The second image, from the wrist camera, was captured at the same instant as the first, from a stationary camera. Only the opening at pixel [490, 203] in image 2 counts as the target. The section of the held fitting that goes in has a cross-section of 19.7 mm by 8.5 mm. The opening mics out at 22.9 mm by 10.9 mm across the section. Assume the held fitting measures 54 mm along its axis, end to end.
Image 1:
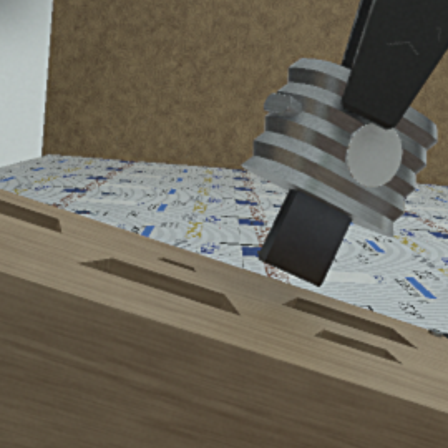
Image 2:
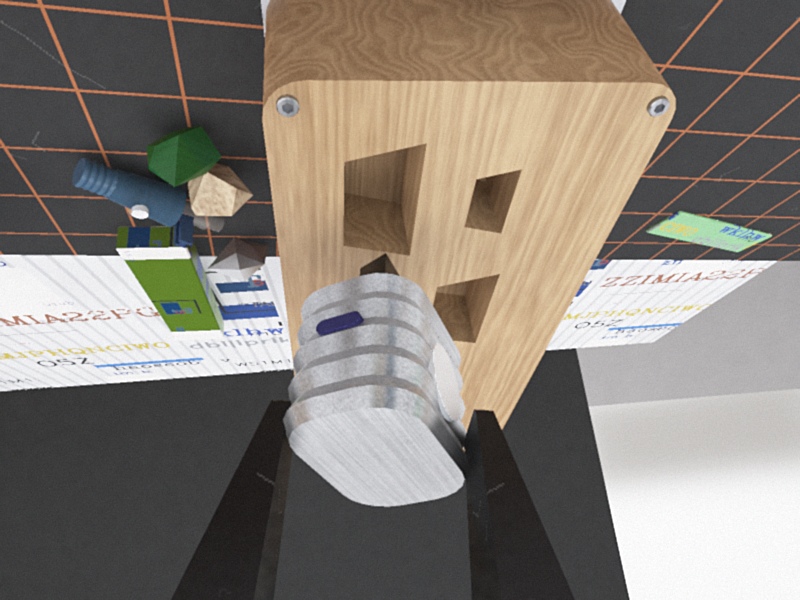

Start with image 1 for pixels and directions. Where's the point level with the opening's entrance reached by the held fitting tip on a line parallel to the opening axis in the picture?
x=276, y=297
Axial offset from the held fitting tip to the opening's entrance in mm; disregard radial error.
7 mm
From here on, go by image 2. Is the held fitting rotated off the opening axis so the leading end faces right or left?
Right
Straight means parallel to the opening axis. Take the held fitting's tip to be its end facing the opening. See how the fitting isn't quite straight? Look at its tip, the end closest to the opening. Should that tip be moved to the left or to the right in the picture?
Left
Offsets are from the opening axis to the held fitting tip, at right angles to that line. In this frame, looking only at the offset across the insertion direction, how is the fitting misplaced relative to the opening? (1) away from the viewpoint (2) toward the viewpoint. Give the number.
1
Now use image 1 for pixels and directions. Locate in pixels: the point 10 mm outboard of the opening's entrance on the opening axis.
x=370, y=306
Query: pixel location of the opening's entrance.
x=356, y=344
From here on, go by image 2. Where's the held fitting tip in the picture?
x=386, y=280
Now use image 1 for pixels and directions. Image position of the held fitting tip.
x=285, y=272
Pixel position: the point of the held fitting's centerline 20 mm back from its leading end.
x=316, y=205
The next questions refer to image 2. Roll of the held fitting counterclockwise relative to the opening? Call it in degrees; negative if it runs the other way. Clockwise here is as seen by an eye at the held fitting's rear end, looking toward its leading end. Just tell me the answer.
27.7
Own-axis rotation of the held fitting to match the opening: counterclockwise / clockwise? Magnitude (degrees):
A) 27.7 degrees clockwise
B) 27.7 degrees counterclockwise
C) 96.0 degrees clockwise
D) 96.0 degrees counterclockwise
A
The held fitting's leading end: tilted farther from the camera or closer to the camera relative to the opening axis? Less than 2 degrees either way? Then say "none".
Farther
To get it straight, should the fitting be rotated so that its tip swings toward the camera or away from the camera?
Toward the camera
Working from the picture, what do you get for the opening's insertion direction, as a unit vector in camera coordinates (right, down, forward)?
[-0.12, -0.80, 0.58]
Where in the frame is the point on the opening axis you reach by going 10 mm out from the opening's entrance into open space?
x=499, y=232
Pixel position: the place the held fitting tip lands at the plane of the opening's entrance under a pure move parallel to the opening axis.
x=383, y=259
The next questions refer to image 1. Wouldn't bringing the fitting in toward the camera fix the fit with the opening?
Yes
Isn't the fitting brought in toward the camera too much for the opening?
No
